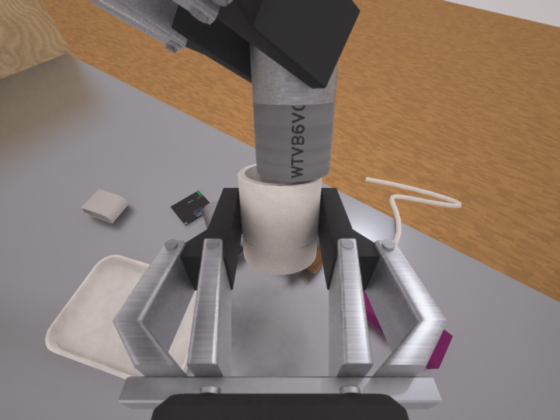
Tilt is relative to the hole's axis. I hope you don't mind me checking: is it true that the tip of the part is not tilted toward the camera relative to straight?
Yes
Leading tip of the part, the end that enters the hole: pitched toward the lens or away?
Away
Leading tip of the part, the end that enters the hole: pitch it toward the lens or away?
Toward the lens
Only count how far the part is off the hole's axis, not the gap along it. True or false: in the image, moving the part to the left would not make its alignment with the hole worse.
True
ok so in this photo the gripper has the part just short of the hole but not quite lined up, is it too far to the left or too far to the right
too far to the right
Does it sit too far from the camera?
No.
